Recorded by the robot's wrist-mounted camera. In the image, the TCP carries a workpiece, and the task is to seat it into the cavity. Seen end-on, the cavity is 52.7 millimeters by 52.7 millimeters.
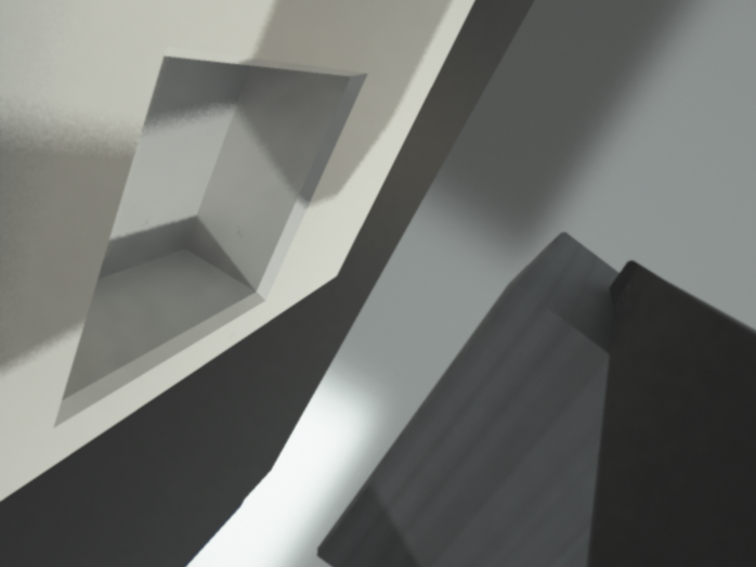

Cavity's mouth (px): (235, 222)
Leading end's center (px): (457, 366)
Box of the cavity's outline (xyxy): [68, 66, 359, 411]
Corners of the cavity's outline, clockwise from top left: (174, 66), (359, 82), (264, 296), (68, 411)
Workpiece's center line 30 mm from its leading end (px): (594, 468)
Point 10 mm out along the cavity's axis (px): (287, 255)
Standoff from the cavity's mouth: 44 mm
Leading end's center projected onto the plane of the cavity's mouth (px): (228, 225)
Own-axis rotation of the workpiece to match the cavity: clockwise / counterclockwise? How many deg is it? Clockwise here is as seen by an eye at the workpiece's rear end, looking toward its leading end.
Counterclockwise, 2°
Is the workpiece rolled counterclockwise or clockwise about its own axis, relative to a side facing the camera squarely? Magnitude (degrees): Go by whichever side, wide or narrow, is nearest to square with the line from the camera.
Counterclockwise, 26°
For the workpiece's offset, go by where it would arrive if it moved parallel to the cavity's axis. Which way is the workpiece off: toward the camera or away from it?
Toward the camera, 2 mm.
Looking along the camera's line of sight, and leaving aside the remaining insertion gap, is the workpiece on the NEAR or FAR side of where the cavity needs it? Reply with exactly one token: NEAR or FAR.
NEAR
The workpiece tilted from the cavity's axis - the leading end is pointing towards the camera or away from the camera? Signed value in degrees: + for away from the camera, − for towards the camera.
4
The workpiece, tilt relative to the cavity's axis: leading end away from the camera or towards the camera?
Away
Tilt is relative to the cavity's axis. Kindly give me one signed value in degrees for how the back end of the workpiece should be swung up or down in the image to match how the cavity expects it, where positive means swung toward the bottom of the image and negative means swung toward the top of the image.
-5°
